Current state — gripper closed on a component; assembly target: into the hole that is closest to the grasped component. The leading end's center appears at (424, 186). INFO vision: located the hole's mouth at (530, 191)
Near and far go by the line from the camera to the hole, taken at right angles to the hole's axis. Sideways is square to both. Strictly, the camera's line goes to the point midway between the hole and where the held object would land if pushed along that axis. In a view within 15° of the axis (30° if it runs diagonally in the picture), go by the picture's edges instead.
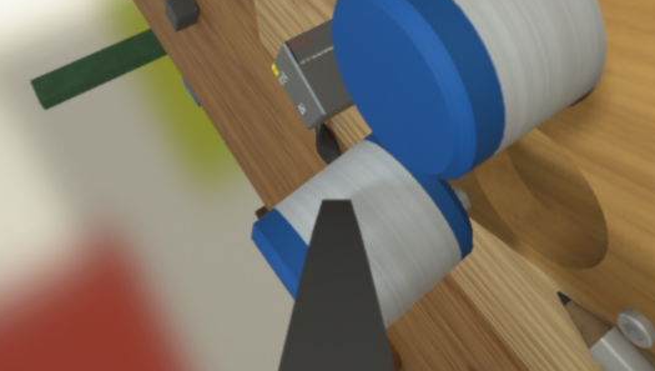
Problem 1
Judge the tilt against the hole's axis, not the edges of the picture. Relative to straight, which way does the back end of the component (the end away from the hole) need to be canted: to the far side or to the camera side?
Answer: Camera side
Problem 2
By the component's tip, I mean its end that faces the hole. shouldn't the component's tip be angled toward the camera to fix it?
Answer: no
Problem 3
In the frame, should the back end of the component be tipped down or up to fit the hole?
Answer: up
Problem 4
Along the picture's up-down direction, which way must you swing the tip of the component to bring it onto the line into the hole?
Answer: Downward
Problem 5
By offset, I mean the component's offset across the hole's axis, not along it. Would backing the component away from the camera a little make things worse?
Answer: Yes
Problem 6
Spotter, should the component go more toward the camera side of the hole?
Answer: Yes
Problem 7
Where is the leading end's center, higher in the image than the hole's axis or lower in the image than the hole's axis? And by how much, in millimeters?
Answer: 12.6 mm higher
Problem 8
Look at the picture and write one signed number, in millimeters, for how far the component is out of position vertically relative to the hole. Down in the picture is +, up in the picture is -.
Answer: -12.6 mm
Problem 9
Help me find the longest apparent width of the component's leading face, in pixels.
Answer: 135
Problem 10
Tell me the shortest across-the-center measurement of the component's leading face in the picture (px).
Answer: 38
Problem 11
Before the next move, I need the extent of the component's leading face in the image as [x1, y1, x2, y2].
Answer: [381, 133, 472, 240]
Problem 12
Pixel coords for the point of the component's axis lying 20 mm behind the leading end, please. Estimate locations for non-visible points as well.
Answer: (353, 245)
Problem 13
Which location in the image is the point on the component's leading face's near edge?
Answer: (440, 172)
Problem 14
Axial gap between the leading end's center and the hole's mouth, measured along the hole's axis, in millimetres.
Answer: 10.9 mm
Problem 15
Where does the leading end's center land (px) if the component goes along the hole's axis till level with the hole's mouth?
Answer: (462, 161)
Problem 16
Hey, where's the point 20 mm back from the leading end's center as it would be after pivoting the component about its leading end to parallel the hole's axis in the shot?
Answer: (349, 236)
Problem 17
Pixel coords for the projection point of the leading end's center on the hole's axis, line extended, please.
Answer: (489, 221)
